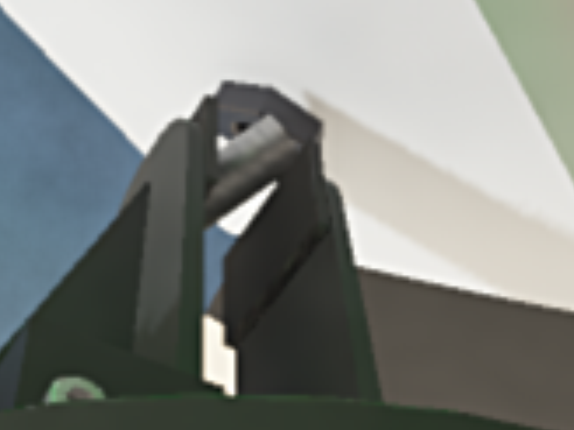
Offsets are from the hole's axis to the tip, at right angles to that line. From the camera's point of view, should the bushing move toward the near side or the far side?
Toward the far side.

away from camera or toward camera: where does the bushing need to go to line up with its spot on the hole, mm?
away from camera, 15.4 mm

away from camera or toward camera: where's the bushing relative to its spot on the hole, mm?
toward camera, 15.4 mm

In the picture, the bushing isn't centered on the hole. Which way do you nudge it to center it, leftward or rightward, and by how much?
Leftward, 2.9 mm

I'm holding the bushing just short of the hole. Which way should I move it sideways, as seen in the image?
Left.

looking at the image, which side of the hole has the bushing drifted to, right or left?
right

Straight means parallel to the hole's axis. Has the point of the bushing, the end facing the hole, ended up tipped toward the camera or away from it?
Toward the camera

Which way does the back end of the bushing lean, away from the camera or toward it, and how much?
Away from the camera, 13 degrees.

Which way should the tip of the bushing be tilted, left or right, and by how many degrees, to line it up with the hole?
Left, 27 degrees

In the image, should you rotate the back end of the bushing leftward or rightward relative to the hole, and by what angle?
Rightward, 27°

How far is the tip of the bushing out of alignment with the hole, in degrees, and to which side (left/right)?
27 degrees, right
